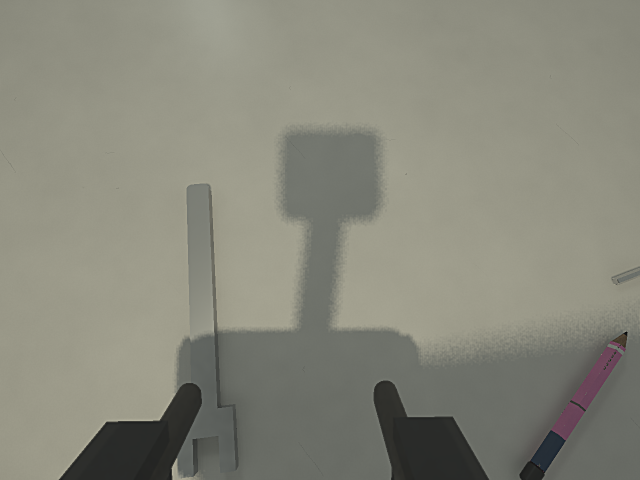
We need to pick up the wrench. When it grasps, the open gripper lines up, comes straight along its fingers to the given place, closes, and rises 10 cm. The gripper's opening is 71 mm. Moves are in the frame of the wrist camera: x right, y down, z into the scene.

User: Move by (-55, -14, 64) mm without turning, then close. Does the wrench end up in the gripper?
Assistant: Yes.

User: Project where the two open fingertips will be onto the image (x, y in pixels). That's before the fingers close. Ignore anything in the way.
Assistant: (143, 326) and (265, 325)

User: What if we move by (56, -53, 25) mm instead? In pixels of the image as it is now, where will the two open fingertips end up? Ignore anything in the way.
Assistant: (334, 265) and (480, 264)

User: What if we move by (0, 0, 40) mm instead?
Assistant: (226, 364) and (362, 362)

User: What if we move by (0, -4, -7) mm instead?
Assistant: (197, 392) and (375, 390)

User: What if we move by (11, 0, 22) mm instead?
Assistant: (240, 376) and (389, 374)

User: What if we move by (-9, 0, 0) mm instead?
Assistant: (181, 395) and (352, 393)

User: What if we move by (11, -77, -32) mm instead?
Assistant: (205, 202) and (419, 202)

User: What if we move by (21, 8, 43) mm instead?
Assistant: (267, 376) and (400, 375)
